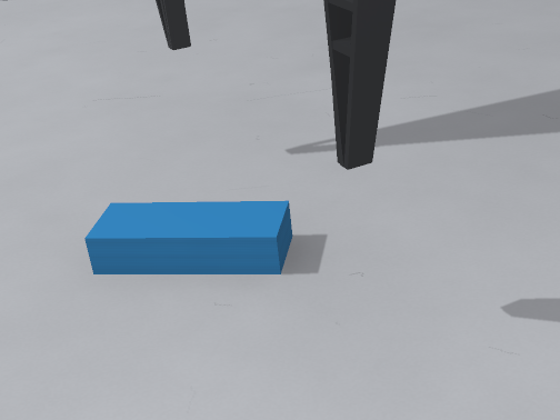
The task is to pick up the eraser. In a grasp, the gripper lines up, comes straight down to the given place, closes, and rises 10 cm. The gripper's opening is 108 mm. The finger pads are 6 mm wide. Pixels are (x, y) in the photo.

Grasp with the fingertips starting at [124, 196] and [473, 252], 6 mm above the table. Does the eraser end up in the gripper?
No
